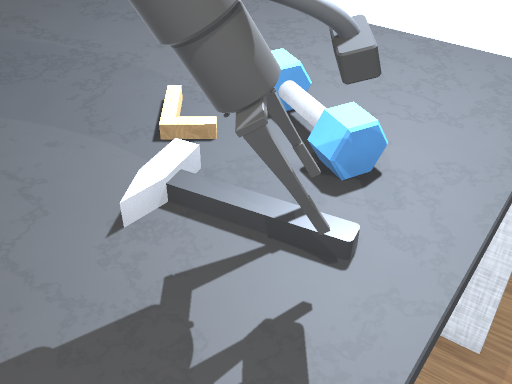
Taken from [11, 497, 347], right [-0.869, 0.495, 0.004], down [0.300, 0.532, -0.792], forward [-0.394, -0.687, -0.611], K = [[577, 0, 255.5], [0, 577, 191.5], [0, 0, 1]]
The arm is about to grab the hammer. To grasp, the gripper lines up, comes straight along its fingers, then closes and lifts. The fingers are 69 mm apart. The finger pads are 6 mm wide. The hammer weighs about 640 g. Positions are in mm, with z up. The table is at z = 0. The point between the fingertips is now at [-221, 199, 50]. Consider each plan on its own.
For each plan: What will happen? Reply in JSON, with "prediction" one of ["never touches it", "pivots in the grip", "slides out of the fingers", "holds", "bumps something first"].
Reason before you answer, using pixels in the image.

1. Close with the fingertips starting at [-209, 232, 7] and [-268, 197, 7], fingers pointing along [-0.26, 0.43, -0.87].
Open fingertips: [326, 267] and [357, 220]
Their height above the table: 7 mm
Way in: clear.
The fingers overlap it by 19 mm from their tips.
Width at the pads: 26 mm
Once gripped, the pads press on it head-on.
Weight: about 640 g
Center of mass: [172, 179]
That's more twist than the pads can resist.
Answer: {"prediction": "pivots in the grip"}

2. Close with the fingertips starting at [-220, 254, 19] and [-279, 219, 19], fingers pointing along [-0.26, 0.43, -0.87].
Open fingertips: [355, 268] and [384, 220]
Their height above the table: 19 mm
Way in: clear.
Between the pads: nothing. They close 8 mm to the side of it.
Answer: {"prediction": "never touches it"}
